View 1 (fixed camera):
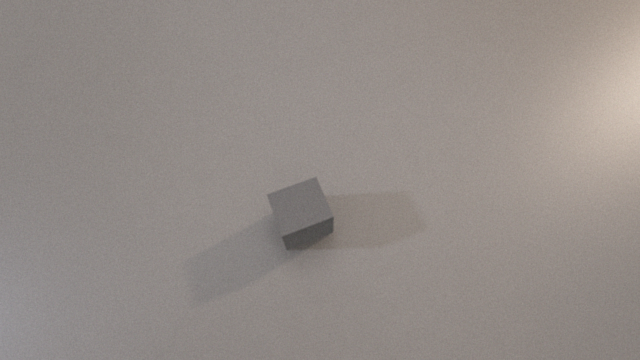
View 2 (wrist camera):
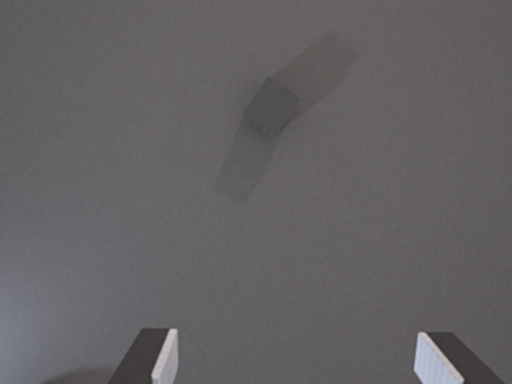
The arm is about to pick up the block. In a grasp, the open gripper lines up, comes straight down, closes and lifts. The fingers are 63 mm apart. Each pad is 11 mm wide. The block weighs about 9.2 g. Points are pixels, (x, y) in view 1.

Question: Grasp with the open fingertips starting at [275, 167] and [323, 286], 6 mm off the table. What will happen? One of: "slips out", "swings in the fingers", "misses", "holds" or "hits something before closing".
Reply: holds
